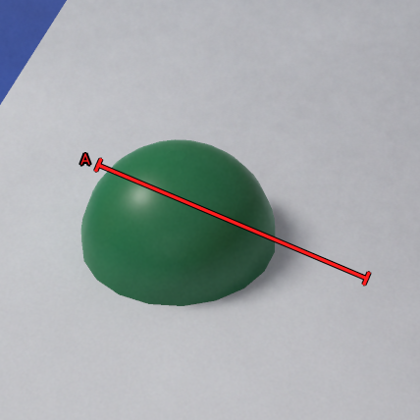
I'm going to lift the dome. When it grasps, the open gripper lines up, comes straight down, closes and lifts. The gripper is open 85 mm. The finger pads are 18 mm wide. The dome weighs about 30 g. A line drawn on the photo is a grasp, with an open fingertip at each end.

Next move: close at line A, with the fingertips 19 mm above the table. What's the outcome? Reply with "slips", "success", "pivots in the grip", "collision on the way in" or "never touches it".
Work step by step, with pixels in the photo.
Open fingertips: [98, 164] and [366, 278]
Way in: clear.
The fingers overlap it by 10 mm from their tips.
They meet a corner or a slope.
That's too steep for friction to hold.
Answer: slips
